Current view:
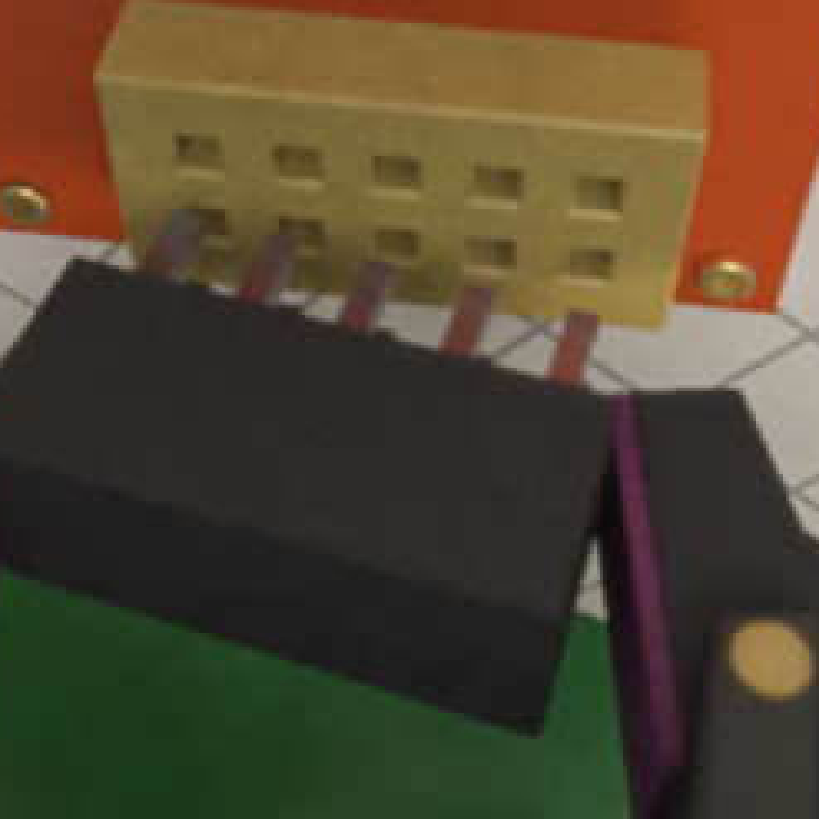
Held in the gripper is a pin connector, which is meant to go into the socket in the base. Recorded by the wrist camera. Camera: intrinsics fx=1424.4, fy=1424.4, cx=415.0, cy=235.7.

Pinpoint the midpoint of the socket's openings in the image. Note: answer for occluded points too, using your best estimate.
(394, 213)

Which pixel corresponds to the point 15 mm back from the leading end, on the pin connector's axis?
(313, 454)

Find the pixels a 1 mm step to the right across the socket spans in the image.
12.3

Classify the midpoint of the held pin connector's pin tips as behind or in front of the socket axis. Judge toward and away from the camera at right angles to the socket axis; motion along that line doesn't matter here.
behind

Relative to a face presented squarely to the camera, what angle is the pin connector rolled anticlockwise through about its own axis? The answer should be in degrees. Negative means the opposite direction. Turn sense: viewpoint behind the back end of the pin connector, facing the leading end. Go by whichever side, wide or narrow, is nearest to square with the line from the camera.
16

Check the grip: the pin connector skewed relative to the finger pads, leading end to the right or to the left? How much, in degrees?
19 degrees right

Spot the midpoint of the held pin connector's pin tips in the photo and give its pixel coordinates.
(381, 304)

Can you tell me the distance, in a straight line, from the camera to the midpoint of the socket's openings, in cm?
11.6 cm

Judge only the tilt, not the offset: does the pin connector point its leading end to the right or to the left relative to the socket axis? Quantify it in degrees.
10 degrees right

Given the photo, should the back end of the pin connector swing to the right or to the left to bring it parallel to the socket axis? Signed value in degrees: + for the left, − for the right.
-10

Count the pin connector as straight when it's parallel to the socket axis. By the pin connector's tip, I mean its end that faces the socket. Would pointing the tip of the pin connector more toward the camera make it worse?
Yes

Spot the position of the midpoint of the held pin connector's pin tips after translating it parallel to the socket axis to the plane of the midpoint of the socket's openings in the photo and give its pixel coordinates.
(395, 237)

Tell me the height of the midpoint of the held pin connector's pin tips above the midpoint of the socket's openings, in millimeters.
7
